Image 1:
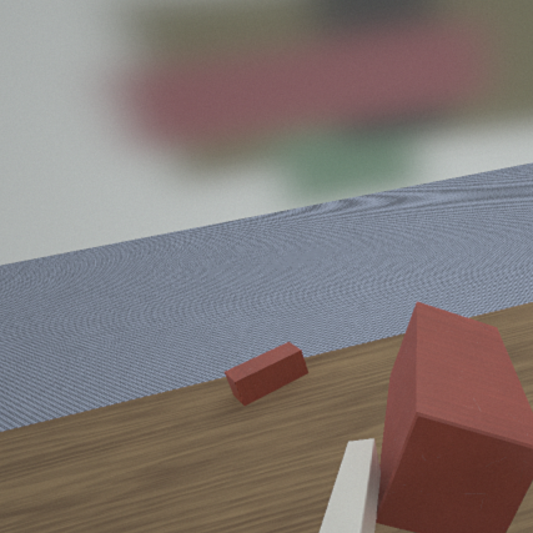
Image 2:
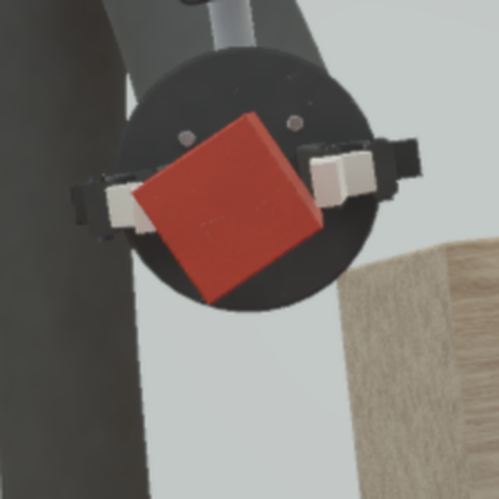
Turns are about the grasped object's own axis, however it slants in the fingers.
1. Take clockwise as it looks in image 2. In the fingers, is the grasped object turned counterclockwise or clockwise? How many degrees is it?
Counterclockwise, 26°
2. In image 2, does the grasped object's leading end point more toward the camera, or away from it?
Toward
